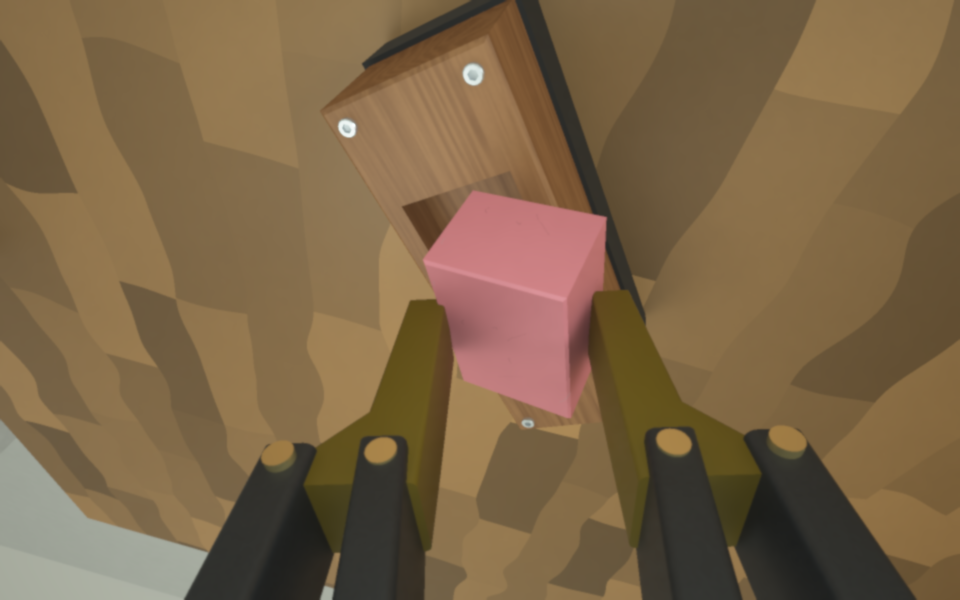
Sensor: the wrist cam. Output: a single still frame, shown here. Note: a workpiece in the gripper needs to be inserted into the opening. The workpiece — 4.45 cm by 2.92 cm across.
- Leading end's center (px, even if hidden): [543, 274]
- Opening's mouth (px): [491, 262]
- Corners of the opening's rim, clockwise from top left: [401, 206], [509, 171], [573, 313], [476, 331]
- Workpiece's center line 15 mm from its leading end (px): [517, 322]
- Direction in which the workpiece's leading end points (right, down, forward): [0.44, -0.73, 0.52]
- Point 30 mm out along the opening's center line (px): [465, 340]
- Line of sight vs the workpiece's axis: 53°
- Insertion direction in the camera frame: [0.20, -0.66, 0.72]
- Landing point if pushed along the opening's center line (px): [549, 242]
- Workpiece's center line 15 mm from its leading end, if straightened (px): [535, 317]
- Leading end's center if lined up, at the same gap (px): [480, 293]
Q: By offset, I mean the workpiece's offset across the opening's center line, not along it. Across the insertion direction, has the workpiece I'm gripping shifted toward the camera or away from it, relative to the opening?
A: It has shifted toward the camera.
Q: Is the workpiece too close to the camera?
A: Yes.
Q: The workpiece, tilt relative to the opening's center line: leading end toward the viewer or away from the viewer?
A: Toward
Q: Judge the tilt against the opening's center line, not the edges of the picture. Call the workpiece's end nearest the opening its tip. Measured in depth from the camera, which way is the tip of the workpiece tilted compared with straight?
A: Toward the camera
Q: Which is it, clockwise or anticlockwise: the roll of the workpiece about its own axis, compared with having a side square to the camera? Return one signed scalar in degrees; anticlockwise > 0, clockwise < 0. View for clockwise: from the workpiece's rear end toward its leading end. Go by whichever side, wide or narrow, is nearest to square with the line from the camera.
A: 21
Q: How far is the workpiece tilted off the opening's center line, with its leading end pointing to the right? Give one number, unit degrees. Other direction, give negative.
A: 12
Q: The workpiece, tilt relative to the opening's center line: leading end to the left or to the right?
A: Right
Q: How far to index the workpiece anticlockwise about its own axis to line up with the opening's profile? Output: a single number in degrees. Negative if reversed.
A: 20
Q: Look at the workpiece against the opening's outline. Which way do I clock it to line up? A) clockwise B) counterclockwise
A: B
